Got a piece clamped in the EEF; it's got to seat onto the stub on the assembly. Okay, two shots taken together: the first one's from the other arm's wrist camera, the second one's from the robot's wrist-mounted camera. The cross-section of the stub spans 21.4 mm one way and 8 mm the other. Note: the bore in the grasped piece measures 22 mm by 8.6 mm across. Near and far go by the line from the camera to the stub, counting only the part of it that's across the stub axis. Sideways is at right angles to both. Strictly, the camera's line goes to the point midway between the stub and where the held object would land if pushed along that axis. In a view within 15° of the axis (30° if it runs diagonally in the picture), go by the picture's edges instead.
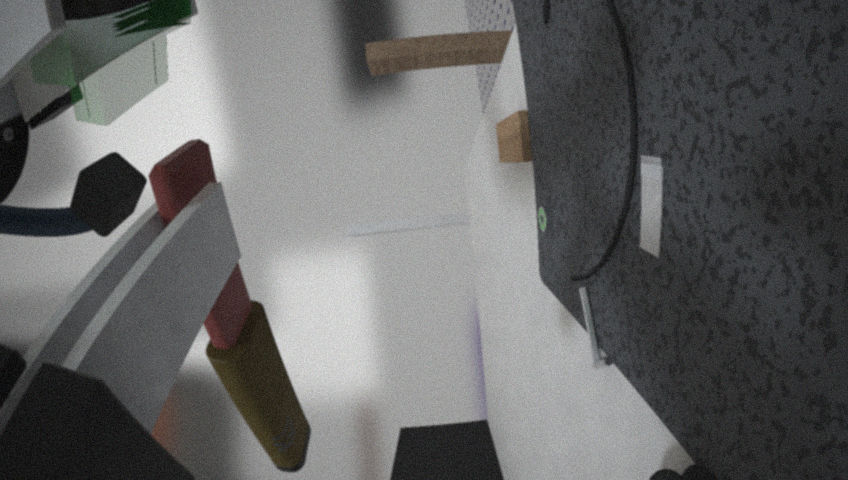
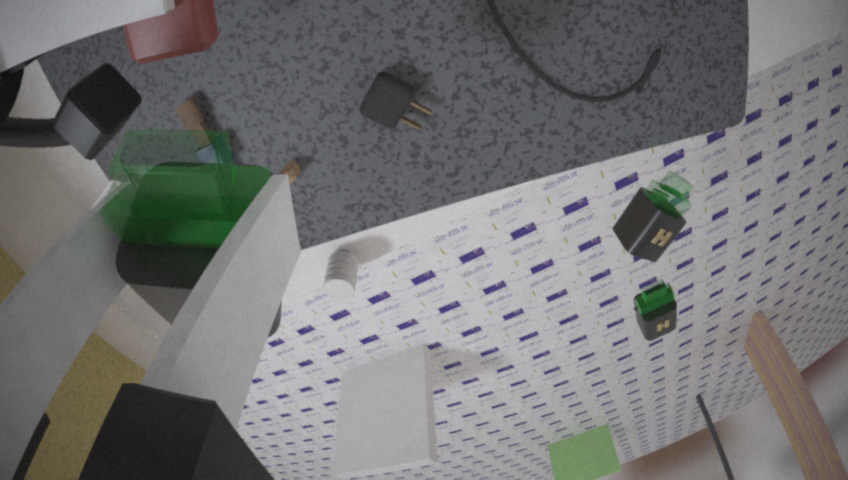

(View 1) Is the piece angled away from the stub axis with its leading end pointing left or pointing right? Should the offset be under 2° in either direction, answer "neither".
left
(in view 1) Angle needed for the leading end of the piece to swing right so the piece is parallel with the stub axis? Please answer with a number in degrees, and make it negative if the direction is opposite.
3
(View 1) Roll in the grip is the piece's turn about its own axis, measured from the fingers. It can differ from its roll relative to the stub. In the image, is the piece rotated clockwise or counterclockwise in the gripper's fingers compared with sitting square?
clockwise
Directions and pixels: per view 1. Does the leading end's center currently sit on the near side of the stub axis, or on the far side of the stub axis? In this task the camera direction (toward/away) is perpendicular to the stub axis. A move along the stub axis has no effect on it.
far side
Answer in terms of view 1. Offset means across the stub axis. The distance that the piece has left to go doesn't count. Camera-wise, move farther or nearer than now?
Nearer
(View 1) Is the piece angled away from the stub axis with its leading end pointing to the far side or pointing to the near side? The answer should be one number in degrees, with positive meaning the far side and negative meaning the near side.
18
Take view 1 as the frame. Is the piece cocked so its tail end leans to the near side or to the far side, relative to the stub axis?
near side
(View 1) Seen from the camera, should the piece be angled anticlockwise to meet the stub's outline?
Yes
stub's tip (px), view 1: [178, 151]
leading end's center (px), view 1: [123, 98]
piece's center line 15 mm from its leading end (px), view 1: [117, 42]
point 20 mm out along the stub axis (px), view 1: [163, 70]
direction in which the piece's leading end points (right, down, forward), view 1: [-0.26, 0.69, 0.67]
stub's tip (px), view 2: [175, 54]
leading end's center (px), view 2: [165, 149]
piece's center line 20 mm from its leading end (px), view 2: [187, 204]
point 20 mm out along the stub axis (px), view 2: [196, 131]
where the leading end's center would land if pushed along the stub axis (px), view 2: [142, 82]
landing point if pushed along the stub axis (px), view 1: [136, 155]
